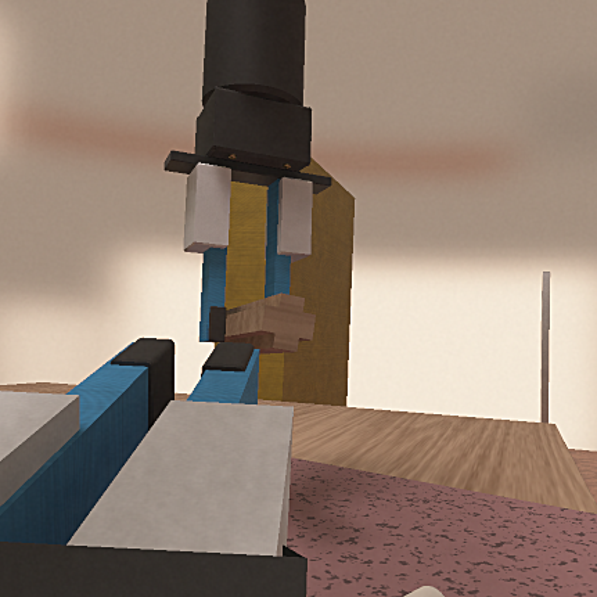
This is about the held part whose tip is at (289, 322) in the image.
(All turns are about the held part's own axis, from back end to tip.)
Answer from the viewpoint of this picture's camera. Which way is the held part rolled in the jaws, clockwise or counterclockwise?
Clockwise

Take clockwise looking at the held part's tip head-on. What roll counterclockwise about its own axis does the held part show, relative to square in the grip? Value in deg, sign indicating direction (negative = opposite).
-7.6

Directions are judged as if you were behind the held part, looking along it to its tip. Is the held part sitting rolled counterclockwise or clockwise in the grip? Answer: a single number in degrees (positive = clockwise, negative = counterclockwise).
-7.6

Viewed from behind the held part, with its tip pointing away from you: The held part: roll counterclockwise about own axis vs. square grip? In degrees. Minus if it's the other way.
7.6
